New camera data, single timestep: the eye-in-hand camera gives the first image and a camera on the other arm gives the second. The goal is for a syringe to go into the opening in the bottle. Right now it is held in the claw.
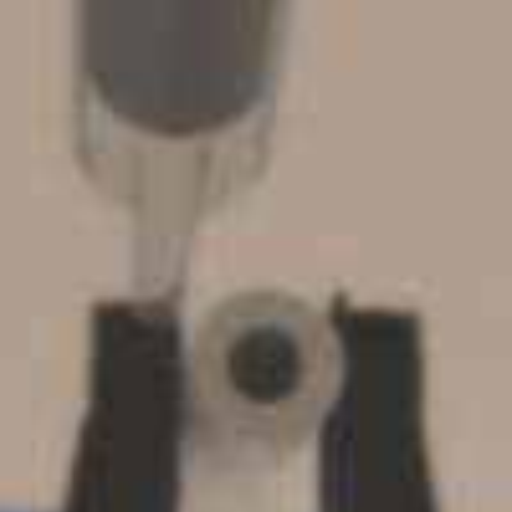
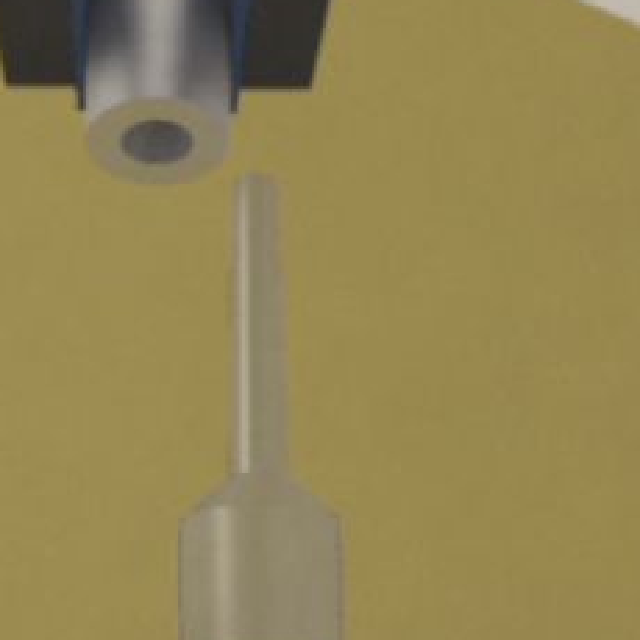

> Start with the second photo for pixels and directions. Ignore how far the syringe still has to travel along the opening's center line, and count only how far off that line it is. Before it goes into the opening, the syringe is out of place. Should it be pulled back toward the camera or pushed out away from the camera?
Pulled back
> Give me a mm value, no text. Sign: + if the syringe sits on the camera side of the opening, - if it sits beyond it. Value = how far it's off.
-3.8
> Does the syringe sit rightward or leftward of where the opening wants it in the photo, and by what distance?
Rightward, 6.6 mm
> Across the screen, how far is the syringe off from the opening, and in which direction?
6.6 mm to the right
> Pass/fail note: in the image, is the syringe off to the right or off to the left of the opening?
Off to the right
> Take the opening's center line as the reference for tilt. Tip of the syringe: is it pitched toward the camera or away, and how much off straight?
Toward, 12°
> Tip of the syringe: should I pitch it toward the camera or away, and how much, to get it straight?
Away, 12°
